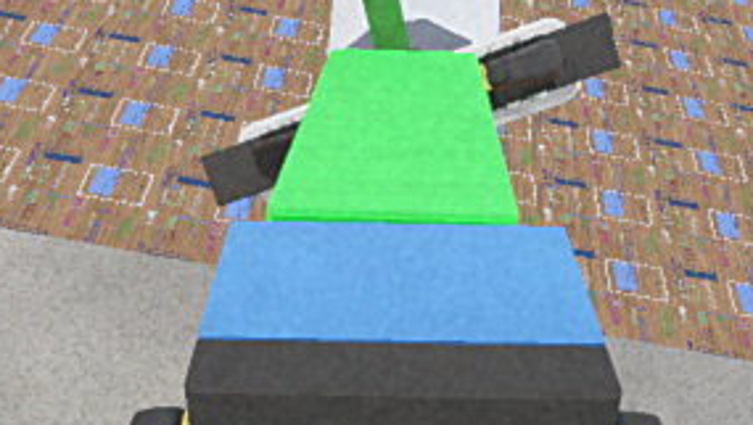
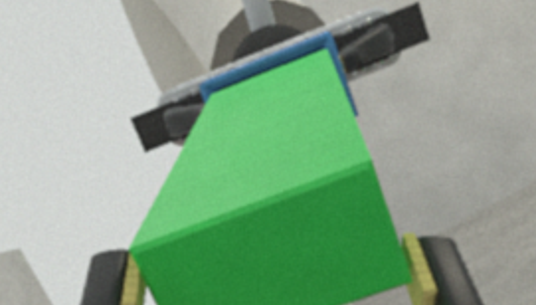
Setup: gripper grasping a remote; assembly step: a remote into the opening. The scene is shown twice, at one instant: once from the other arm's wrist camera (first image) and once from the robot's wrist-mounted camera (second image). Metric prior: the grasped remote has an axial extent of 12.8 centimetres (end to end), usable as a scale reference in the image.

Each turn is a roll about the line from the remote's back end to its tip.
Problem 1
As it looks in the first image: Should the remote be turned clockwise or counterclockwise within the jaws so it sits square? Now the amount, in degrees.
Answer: 20° counterclockwise
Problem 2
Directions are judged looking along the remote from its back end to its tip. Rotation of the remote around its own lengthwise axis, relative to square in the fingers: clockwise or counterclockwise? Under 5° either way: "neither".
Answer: counterclockwise
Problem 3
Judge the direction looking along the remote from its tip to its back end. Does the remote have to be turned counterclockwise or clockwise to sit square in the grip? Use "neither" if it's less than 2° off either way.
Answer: counterclockwise
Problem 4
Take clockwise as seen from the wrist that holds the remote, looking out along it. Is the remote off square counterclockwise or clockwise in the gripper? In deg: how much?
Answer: 20° counterclockwise
